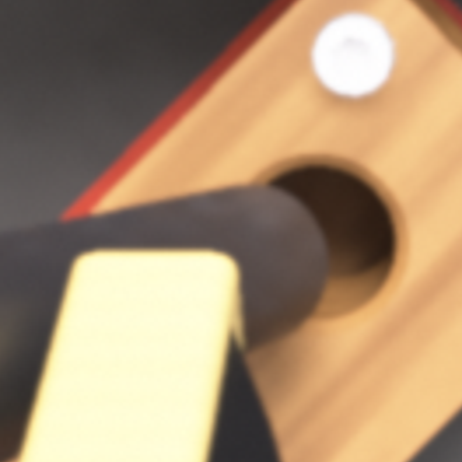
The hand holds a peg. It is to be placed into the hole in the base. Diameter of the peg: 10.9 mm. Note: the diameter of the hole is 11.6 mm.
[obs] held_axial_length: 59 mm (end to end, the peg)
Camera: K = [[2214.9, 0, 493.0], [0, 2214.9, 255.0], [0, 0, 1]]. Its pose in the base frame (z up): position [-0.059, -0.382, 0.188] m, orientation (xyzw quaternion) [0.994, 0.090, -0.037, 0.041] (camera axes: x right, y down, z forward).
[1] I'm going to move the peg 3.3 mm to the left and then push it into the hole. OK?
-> Not yet. That move goes the wrong way. Tilt the peg's back end 11° to the right and 3° toward the bottom of the picture, pivoting on its leading end. Shift the peg 3.3 mm to the right. Then guide it straight in.
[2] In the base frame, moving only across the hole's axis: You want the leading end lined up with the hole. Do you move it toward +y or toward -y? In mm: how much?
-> 0.1 mm +y
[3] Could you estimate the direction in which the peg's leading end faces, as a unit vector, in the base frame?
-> [0.11, 0.04, -0.99]
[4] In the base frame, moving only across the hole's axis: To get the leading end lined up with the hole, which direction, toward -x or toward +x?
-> +x
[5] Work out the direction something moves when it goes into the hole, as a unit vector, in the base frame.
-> [-0.09, 0.07, -0.99]
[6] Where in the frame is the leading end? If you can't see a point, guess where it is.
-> [255, 262]
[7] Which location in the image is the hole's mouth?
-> [316, 244]
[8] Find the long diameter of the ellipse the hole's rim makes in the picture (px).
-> 160
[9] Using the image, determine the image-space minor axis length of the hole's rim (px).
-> 156
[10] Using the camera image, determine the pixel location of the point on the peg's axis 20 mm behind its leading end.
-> [153, 295]
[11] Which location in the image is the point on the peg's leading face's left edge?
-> [194, 261]
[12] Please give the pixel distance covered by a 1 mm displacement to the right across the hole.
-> 13.7
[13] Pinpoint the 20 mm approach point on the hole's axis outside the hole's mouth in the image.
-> [292, 291]
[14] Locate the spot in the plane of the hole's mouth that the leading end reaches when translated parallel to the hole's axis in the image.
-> [271, 238]
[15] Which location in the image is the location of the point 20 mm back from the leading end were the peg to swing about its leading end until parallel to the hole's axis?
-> [219, 315]
